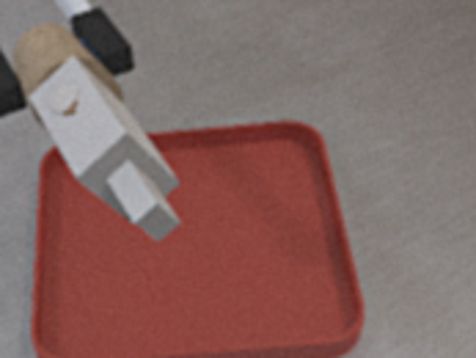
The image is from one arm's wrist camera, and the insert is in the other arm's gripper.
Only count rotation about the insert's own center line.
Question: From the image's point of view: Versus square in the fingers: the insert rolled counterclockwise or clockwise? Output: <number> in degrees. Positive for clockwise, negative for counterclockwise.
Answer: -29
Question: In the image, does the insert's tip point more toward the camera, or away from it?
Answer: toward
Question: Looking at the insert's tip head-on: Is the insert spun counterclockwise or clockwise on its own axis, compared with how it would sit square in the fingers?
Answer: counterclockwise
